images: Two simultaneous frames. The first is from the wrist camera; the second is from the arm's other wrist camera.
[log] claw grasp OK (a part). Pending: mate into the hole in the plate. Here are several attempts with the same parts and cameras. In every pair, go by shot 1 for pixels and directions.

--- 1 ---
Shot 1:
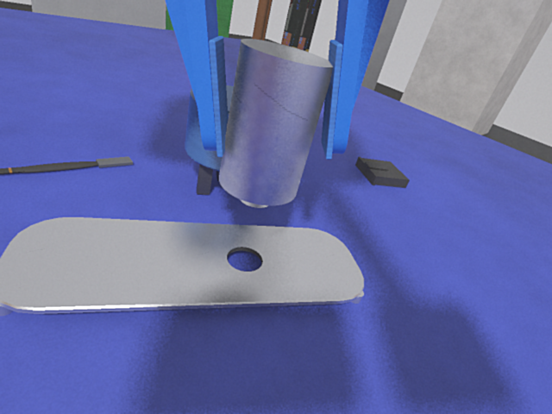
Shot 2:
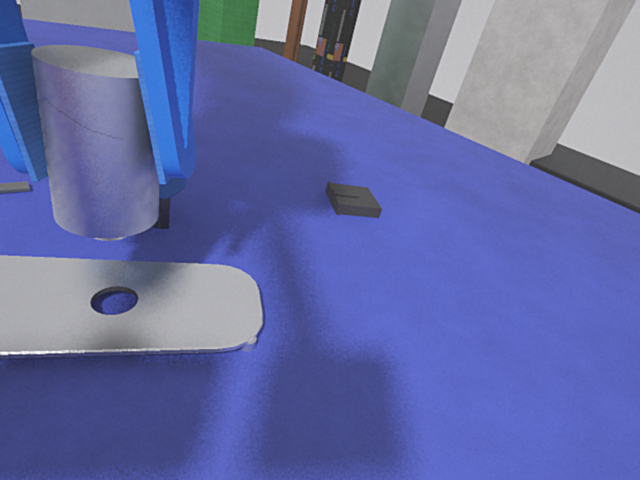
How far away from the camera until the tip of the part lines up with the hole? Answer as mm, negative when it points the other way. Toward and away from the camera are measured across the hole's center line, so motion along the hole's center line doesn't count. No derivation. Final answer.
-2
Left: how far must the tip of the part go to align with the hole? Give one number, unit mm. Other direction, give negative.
-1

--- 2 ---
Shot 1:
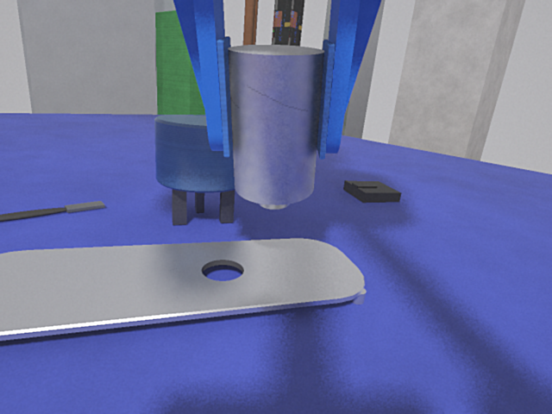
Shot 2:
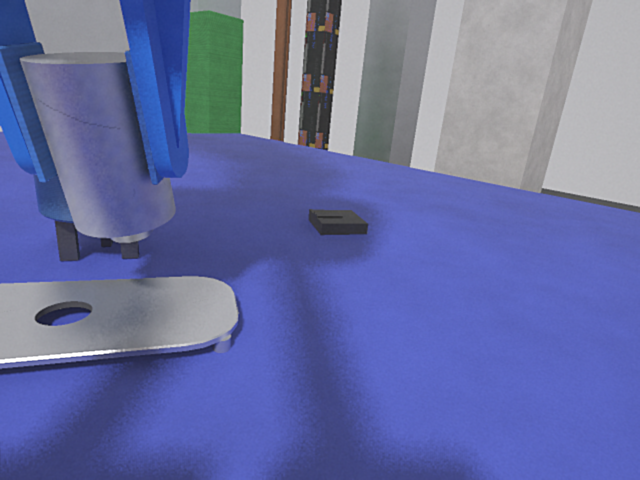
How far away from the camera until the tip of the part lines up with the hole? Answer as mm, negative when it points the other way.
-11
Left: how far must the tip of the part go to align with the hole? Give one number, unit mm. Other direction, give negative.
16

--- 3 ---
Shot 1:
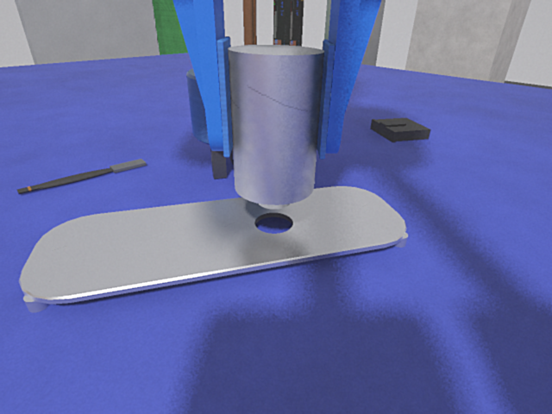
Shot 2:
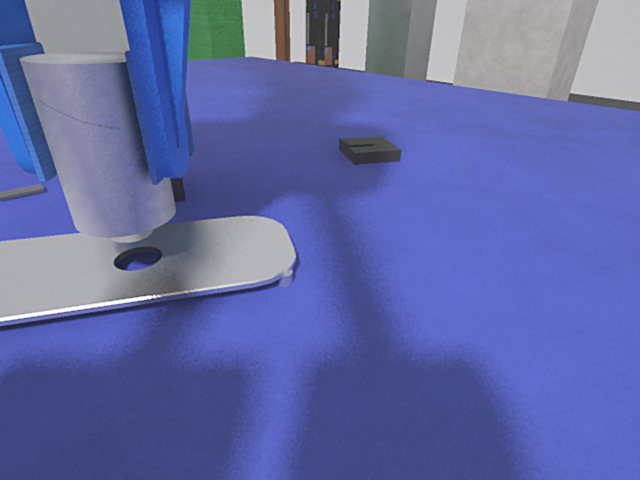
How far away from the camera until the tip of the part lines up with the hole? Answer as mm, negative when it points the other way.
0
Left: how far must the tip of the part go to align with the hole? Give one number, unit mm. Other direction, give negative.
0
